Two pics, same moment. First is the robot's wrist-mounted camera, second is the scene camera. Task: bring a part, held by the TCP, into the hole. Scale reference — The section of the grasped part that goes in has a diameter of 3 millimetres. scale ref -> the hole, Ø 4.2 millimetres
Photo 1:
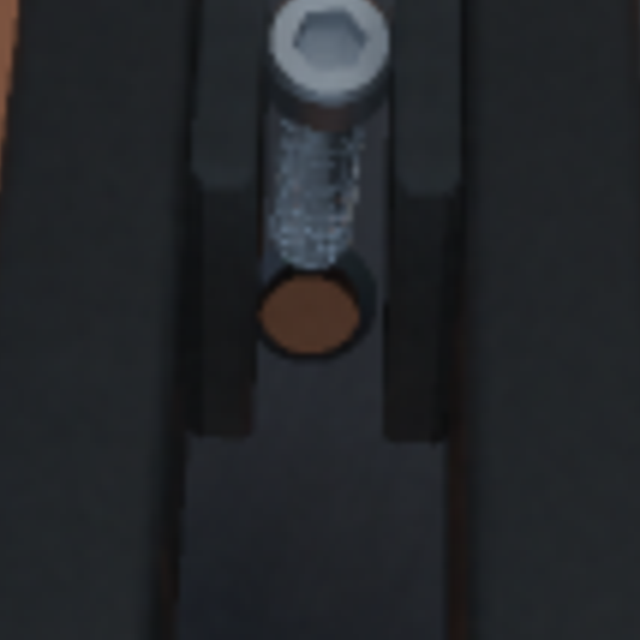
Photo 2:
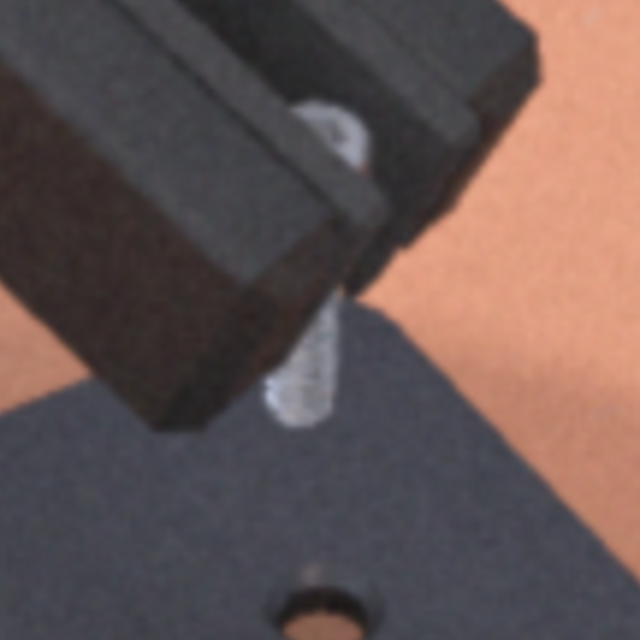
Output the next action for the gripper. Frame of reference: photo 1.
Shift the part 2 mm away from the camera. Then guide it straight in.
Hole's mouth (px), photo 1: [310, 299]
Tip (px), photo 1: [310, 235]
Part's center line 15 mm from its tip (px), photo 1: [328, 57]
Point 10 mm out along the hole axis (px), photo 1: [312, 204]
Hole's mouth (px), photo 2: [325, 606]
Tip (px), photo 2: [299, 403]
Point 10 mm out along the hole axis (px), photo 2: [335, 453]
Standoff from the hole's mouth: 12 mm
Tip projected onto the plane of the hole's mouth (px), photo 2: [289, 586]
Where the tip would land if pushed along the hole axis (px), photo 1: [308, 346]
